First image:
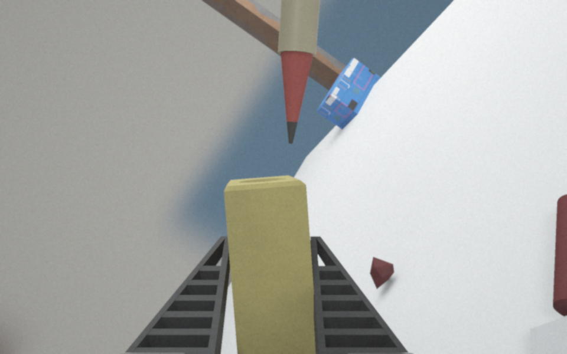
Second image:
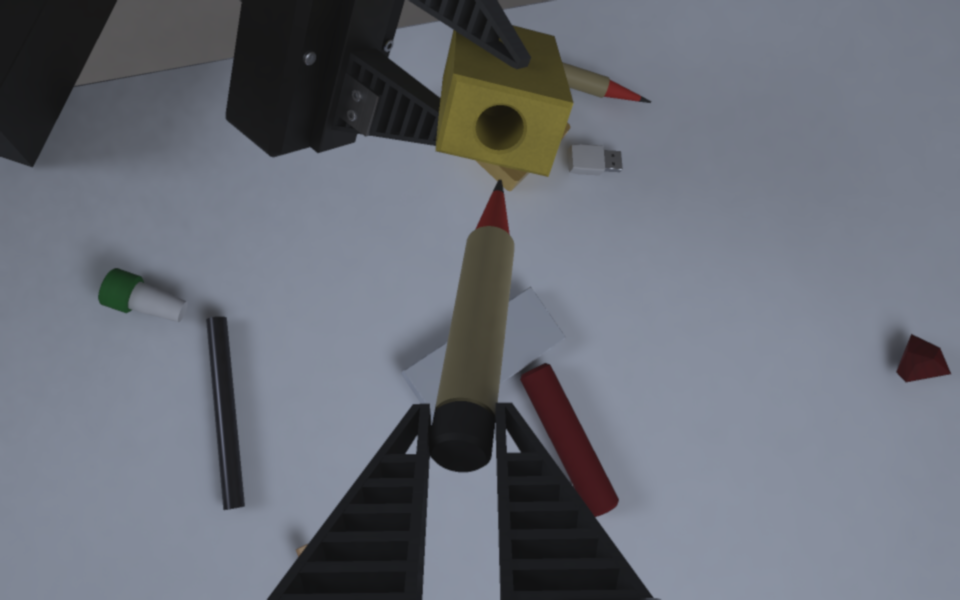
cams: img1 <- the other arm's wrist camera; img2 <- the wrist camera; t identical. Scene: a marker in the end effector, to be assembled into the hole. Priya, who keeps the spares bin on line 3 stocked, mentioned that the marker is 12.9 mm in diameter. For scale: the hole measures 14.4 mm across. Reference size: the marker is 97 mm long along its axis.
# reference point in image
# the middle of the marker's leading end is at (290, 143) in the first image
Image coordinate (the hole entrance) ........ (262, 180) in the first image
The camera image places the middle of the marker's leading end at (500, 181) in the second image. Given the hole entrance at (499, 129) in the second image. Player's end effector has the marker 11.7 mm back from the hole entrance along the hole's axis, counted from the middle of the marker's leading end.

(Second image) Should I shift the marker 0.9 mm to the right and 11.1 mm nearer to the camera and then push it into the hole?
Not yet. Swing the marker's rear end 7° to the right and 6° nearer to the camera, pivoting on its leading end. Then make that move, and guide it straight in.
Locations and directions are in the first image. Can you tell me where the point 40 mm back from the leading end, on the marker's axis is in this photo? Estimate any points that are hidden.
(298, 24)
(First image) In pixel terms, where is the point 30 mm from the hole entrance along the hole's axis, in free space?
(255, 91)
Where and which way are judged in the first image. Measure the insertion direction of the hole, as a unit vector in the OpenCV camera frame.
[0.07, 1.00, 0.05]
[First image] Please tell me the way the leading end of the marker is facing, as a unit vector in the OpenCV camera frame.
[-0.07, 0.99, 0.12]
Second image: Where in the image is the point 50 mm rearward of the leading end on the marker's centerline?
(482, 296)
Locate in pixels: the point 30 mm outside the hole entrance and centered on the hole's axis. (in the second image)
(502, 175)
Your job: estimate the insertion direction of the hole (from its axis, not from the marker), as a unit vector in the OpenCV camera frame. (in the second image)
[-0.01, -0.60, 0.80]
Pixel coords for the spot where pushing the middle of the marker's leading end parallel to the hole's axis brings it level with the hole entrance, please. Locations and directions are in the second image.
(498, 163)
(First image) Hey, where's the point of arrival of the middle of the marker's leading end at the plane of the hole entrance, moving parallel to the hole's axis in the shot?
(293, 177)
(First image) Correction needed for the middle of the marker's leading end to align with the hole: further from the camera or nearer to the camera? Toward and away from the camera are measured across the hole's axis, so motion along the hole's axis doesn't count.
Nearer
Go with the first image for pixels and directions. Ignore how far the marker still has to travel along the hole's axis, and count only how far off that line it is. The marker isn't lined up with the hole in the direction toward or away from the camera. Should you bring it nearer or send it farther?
Nearer
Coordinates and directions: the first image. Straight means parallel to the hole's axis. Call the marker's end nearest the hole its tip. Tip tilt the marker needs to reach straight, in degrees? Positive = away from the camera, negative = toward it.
-4°
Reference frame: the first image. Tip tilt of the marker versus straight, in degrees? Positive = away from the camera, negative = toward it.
+4°
